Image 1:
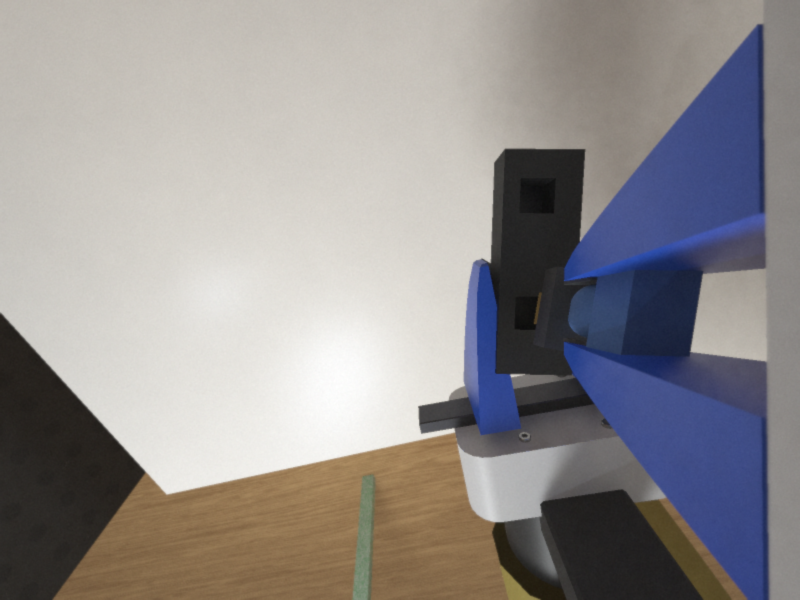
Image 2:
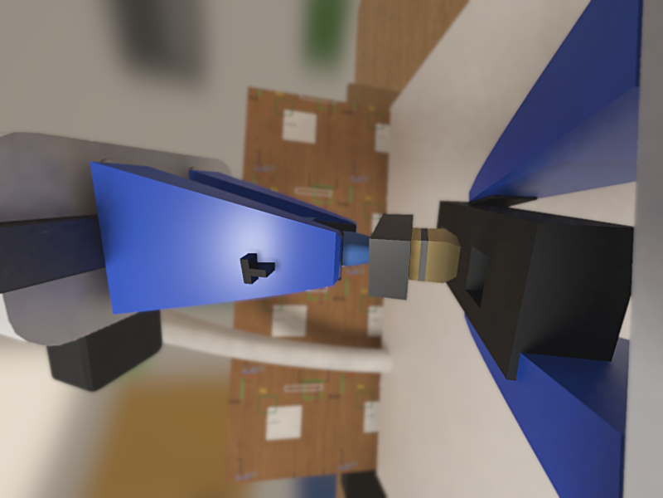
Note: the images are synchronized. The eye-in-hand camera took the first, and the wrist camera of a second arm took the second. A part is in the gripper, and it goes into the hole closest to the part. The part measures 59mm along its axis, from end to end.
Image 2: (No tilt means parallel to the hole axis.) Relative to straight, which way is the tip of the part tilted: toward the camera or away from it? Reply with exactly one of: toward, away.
toward
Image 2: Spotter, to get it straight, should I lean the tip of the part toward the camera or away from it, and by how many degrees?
Away from the camera, 7°
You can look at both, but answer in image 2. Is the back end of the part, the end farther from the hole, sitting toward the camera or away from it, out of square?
Away from it
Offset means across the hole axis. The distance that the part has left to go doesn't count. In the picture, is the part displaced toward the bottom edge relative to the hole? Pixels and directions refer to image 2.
No
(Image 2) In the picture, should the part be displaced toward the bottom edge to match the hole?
Yes
